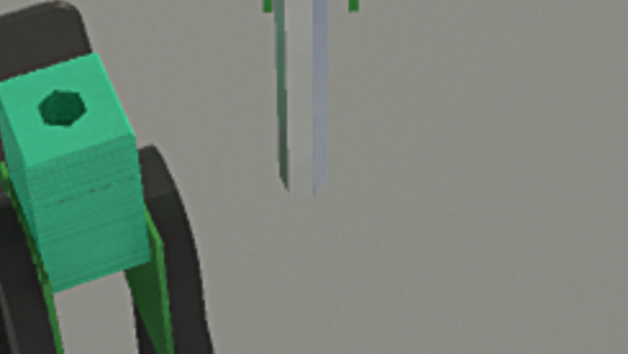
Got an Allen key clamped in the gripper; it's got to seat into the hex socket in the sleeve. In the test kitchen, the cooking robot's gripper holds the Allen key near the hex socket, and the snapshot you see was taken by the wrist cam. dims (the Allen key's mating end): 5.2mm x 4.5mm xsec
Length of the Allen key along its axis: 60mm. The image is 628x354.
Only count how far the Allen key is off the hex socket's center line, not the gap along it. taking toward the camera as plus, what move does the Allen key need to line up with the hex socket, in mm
-12.9 mm
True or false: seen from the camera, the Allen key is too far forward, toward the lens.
True
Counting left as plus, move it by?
25.1 mm
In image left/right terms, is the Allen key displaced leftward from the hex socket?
No
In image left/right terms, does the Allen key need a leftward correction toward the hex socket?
Yes
